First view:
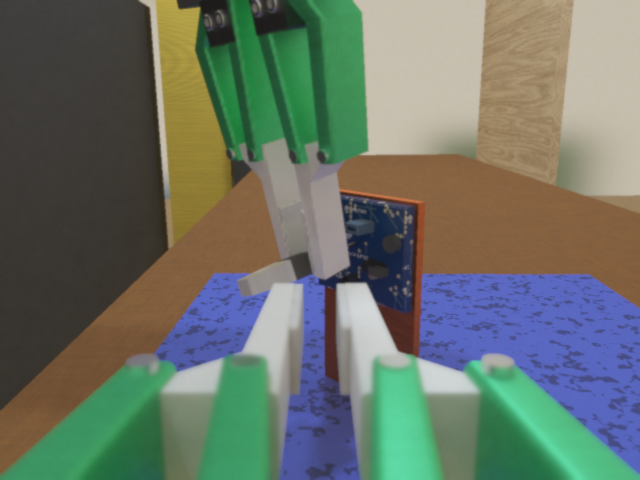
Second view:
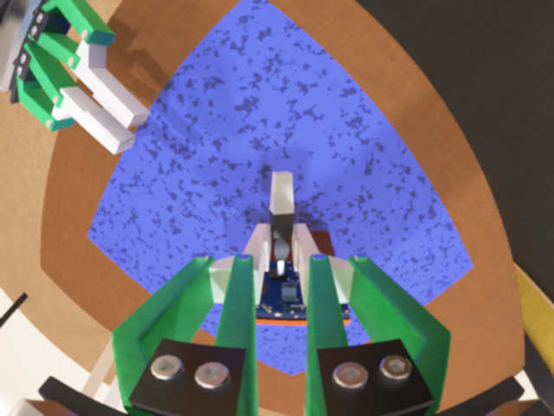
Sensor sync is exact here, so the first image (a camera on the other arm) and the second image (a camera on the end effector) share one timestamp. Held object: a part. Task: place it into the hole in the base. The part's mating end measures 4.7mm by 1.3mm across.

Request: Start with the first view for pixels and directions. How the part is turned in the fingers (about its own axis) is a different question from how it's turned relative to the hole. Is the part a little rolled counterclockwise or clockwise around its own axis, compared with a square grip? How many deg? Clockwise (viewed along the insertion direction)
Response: Unclear from this view: probably between 11.0° counterclockwise and 40.0° counterclockwise. I'd look again from closer, or from another side.
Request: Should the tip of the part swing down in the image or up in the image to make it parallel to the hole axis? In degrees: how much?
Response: 6.3° down
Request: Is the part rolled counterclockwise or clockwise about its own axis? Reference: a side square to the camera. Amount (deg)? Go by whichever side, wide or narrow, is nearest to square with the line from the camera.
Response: Hard to tell from this view: somewhere between 35.0° clockwise and 3.0° clockwise. A closer look or another angle would help.
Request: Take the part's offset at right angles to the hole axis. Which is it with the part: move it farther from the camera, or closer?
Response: Move it farther from the camera, 3.3 mm.
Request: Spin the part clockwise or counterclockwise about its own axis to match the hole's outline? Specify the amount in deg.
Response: Unclear from this view: somewhere between 28.0° clockwise and 1.0° counterclockwise. A closer look or another angle would help.
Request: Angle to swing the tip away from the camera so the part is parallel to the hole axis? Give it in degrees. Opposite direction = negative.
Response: 2.4
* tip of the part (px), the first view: [354, 243]
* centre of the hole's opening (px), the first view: [350, 229]
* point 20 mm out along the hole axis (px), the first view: [317, 236]
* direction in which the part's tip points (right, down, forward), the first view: [0.74, -0.28, 0.62]
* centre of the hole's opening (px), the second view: [289, 285]
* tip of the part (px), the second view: [280, 275]
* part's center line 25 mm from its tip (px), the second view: [281, 236]
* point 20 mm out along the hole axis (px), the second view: [290, 256]
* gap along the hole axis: 2.8 mm
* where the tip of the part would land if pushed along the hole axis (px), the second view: [280, 278]
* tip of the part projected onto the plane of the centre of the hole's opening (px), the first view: [359, 242]
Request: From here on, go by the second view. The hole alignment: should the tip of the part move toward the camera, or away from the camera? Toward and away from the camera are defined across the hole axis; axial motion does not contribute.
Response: toward
